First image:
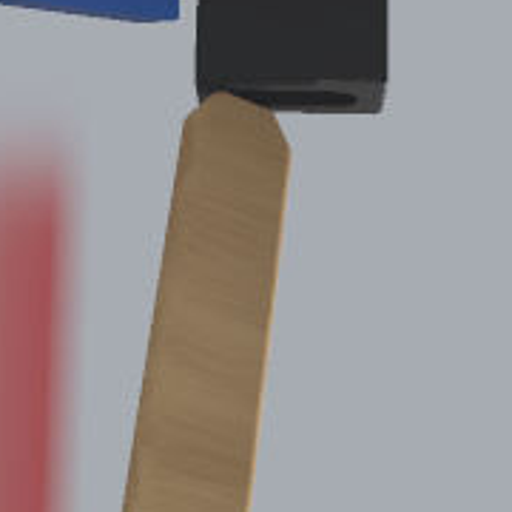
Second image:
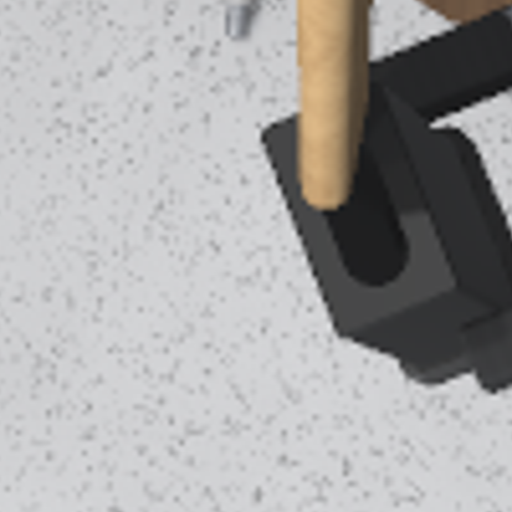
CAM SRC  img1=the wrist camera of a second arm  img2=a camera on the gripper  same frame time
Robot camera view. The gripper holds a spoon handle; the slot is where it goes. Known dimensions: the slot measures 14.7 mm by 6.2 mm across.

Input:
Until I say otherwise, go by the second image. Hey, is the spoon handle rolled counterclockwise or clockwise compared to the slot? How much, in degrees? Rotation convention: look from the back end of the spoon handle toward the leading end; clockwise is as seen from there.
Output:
31° clockwise
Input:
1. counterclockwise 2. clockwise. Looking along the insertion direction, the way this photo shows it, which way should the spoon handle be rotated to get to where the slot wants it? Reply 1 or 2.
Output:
1
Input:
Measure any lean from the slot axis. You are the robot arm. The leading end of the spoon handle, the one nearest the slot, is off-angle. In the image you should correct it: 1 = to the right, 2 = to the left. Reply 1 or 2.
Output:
1
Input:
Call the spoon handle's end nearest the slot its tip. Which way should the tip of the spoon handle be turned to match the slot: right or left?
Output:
Right
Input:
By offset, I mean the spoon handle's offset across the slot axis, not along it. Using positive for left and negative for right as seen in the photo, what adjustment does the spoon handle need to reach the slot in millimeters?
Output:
-1.9 mm
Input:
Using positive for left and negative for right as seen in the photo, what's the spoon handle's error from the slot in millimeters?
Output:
+1.9 mm
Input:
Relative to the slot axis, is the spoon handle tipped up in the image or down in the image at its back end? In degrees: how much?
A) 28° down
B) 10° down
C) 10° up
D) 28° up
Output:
C
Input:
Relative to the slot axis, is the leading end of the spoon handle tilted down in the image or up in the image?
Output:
down
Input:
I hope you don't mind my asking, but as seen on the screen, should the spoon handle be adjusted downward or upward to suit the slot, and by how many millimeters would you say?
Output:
Downward, 4.9 mm
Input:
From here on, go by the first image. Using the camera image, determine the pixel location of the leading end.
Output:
[242, 106]
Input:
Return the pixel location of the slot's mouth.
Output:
[290, 98]
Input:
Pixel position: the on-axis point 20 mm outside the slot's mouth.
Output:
[287, 279]
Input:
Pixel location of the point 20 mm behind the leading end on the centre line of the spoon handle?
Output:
[220, 270]
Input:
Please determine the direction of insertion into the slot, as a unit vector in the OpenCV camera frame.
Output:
[0.03, -0.96, 0.27]
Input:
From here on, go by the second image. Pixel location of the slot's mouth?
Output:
[358, 208]
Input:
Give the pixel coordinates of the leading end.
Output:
[334, 153]
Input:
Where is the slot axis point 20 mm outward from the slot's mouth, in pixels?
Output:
[307, 178]
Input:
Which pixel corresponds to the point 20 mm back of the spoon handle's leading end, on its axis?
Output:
[335, 76]
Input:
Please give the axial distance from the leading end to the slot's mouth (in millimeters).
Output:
1.0
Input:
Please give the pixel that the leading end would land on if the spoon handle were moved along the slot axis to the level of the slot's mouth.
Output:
[337, 154]
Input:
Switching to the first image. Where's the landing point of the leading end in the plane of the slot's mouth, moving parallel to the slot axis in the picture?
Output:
[242, 97]
